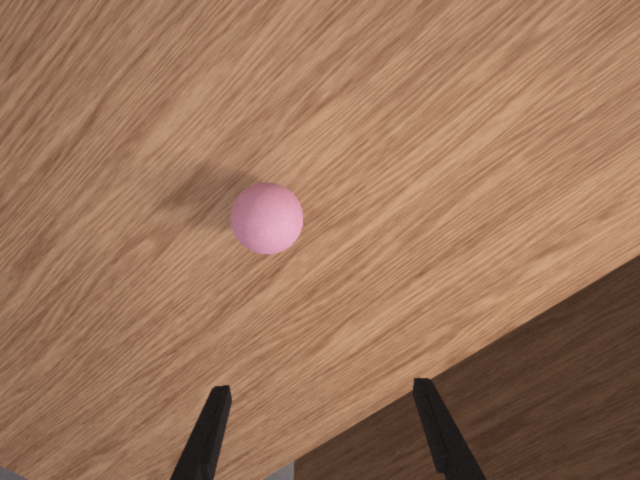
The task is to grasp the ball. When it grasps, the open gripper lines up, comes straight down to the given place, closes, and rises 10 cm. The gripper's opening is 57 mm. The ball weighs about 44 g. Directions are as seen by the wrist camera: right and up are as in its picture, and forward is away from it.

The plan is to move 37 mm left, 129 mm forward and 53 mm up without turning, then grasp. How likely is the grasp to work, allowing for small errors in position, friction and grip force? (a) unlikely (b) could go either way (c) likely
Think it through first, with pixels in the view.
Open fingertips: [223, 231] and [308, 228]
Their height above the table: 48 mm
Way in: clear.
The fingers overlap it by 4 mm from their tips.
They meet a corner or a slope.
That's too steep for friction to hold.
Answer: a
